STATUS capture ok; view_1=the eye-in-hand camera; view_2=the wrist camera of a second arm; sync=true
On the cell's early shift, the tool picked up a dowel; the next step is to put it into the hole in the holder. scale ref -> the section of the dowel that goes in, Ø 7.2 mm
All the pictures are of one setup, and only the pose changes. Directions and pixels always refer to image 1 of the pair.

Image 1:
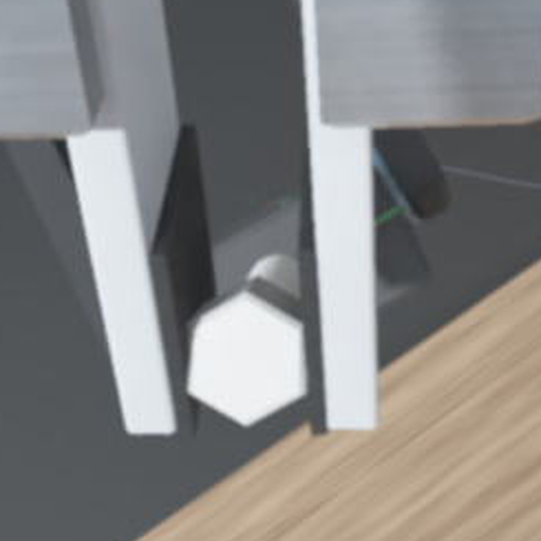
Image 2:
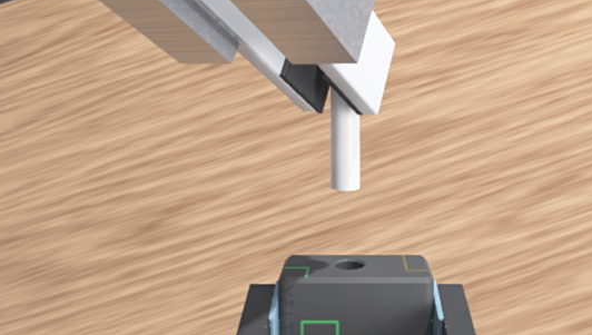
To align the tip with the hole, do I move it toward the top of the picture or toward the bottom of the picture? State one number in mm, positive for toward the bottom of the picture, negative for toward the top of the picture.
3.8
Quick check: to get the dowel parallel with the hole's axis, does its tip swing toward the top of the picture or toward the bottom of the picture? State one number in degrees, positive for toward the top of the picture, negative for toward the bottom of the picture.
0
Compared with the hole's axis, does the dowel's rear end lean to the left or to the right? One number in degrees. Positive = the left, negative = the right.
0
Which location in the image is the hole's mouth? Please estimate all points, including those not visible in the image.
(297, 289)
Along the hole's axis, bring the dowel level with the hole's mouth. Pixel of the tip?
(290, 261)
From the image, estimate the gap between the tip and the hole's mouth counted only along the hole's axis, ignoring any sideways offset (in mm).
20.7 mm

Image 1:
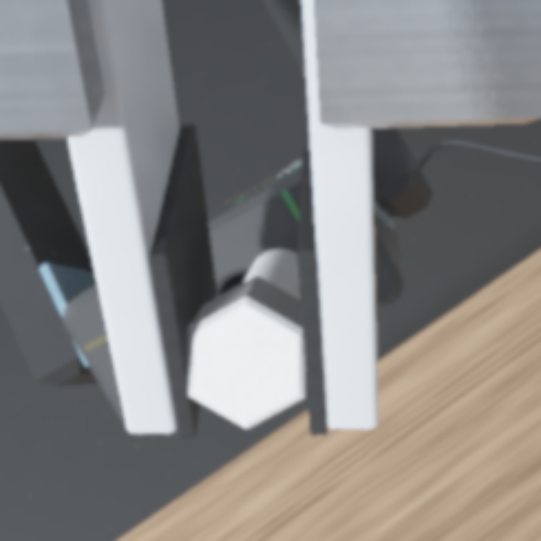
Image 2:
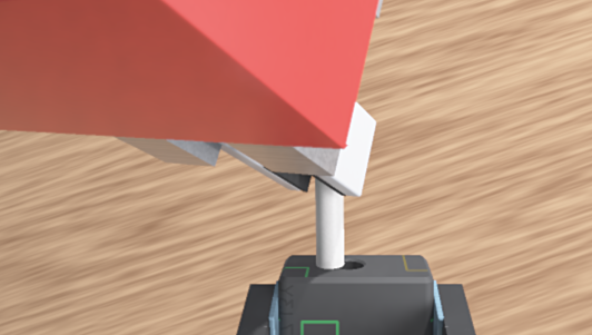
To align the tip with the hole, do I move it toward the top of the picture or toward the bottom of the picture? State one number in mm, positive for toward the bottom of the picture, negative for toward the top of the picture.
3.1
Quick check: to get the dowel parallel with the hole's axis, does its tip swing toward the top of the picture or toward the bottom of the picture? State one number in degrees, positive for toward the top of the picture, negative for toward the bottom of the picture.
0
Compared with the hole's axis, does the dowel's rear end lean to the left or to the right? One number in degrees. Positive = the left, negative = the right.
-1
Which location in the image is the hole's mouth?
(247, 304)
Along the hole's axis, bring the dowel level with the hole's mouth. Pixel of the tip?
(280, 278)
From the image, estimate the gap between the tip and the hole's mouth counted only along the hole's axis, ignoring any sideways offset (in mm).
0.2 mm
